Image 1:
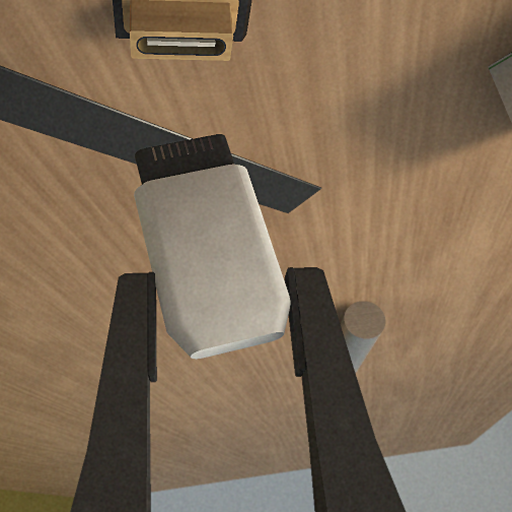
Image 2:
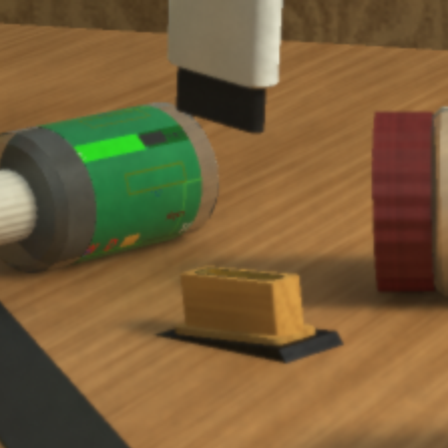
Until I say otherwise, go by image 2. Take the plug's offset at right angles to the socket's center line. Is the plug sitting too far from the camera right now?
Yes
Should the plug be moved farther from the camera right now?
No
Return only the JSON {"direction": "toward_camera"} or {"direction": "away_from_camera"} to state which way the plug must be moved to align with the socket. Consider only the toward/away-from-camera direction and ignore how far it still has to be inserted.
{"direction": "toward_camera"}
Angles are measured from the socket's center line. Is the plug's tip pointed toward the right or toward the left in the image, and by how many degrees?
Toward the left, 8°
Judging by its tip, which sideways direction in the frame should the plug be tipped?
Right
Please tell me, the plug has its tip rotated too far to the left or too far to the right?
Too far to the left.
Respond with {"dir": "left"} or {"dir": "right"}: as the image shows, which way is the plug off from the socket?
{"dir": "left"}
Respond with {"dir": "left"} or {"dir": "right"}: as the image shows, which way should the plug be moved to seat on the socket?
{"dir": "right"}
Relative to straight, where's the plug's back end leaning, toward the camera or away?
It's leaning toward the camera.
